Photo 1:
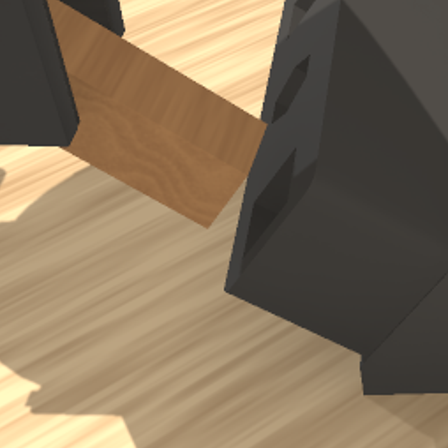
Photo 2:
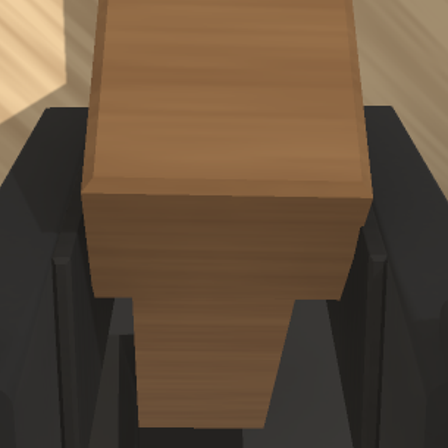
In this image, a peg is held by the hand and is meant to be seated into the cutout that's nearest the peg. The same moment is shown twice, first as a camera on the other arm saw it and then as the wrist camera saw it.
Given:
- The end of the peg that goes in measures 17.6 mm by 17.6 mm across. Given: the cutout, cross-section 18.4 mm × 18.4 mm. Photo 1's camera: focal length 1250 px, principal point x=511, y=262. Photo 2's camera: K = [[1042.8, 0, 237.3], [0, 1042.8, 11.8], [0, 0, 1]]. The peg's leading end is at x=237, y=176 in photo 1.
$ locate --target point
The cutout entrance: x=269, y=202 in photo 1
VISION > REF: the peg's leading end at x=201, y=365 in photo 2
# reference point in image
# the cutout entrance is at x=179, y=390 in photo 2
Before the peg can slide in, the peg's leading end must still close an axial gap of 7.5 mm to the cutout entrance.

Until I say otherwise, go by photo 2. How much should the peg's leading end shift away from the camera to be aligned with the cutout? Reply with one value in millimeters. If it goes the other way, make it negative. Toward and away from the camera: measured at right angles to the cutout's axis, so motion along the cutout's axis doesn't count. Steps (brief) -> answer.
Photo 2: tip at x=201, y=365, cutout at x=179, y=390
Photo 1: tip at x=237, y=176, cutout at x=269, y=202
Let g be the gap along the axis, d the offset away from photo 2's camera, and s the offset to the right in photo 2
s ≈ 4.0 mm
In photo 2 it looks 2.4 mm out along the axis: 0.32 g + 0.95 d - 0.03 s = 2.4
In photo 1 it looks 8.1 mm out along the axis: 0.97 g + 0.11 d + 0.2 s = 8.1
Solving: g = 7.5 mm, d = 0.1 mm
So: -0.1
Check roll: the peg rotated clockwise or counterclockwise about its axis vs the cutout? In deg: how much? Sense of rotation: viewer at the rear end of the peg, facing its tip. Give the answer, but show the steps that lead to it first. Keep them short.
Across its tip, its midline runs from x=141, y=365 to x=261, y=366
Matched to the cutout, that would run from x=141, y=368 to x=261, y=363
So it's rolled about 3° clockwise
So: clockwise, 3 degrees
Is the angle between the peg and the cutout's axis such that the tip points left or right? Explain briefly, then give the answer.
Tip at x=201, y=365
50 mm back along its center line: x=216, y=200
If it were straight, that would be at x=175, y=204
The difference has a component of 41.1 px right
At about 9.21 px/mm, that's 41.1 / 9.21 = 4.5 mm
Its rear end leans asin(4.5 / 50) = 5° that way, so its tip points left
So: left
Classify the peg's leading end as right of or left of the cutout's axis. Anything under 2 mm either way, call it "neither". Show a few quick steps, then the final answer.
Tip at x=201, y=365, cutout at x=179, y=390
Gap along the axis ≈ 7.5 mm
Pushed straight in, it lands at x=204, y=383
Its miss has a component of 26.4 px right
Scale that way ≈ 6.64 px/mm
Offset = 26.4 / 6.64 = 4.0 mm
So: right
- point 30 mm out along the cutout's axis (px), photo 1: x=133, y=133
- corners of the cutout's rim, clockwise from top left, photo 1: x=296, y=146, x=287, y=202, x=242, y=259, x=253, y=202
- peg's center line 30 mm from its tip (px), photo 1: x=103, y=99
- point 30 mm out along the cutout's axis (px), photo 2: x=161, y=312
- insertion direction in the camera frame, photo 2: [0.03, 0.62, 0.79]
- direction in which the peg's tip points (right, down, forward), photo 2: [-0.06, 0.63, 0.78]
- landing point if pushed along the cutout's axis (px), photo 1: x=270, y=192
